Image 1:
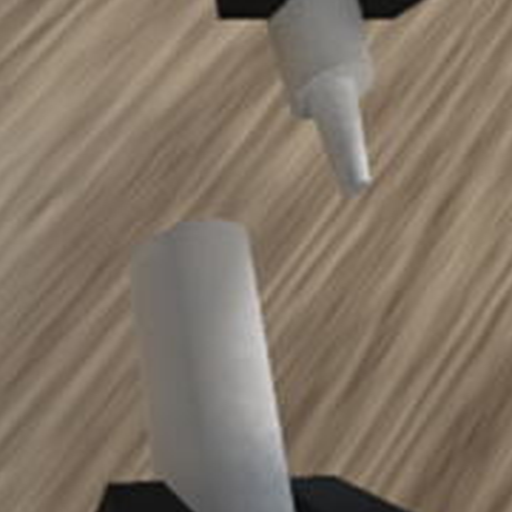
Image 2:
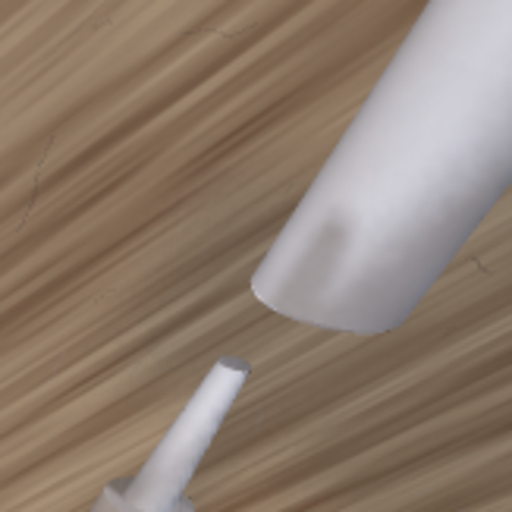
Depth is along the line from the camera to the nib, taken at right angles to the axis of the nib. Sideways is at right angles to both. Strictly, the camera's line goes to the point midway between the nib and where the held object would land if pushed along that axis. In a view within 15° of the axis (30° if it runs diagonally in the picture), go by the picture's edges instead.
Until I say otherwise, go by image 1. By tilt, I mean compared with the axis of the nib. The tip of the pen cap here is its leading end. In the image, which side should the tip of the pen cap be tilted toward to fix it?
Left
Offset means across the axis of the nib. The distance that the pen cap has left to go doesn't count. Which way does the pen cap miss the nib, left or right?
left
